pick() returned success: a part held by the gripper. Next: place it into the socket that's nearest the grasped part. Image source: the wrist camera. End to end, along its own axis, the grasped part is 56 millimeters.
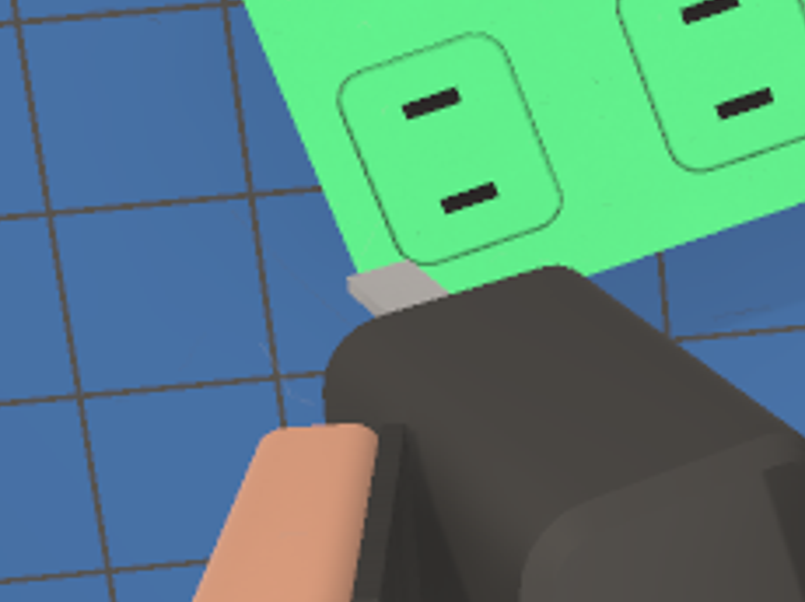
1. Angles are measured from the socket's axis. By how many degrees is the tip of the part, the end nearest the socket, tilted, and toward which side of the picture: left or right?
29° to the left

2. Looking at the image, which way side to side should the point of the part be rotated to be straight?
Right

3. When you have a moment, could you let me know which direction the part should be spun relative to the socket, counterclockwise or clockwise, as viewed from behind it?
Counterclockwise

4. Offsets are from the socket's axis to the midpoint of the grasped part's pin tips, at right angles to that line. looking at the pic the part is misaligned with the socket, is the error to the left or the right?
to the left

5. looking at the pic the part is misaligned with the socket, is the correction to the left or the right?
to the right

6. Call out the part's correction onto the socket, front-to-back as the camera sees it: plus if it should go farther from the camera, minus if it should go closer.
+1 mm

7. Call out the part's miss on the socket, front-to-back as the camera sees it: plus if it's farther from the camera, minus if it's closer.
-1 mm

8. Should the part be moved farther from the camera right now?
Yes
